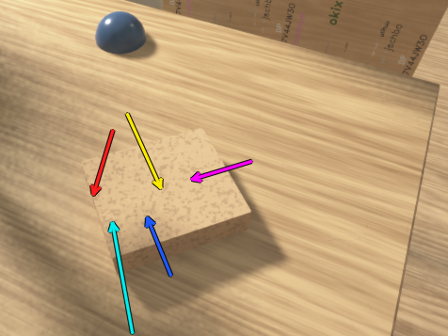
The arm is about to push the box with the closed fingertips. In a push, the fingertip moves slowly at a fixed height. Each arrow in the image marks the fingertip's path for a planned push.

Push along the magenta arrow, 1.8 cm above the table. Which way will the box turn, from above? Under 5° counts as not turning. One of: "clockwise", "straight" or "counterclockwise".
straight
